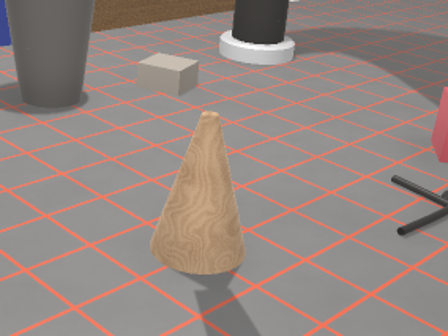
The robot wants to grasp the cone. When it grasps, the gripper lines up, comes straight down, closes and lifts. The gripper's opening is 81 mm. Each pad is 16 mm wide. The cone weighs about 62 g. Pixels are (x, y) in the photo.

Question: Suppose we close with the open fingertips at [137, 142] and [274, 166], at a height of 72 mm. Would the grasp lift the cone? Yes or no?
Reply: No
